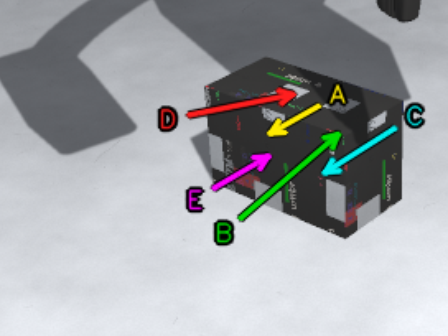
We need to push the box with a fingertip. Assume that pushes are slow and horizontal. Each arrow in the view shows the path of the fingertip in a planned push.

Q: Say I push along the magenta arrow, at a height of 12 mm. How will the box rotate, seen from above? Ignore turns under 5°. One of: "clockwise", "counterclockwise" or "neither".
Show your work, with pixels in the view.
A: The push goes from (214, 187) to (268, 156).
In the view, it goes mostly right.
The center of mass is at (303, 143). Projected to the push's height, it's at (304, 169).
The push's line passes above the center of mass.
Pushing right, above the center of mass, turns it clockwise.
Answer: clockwise
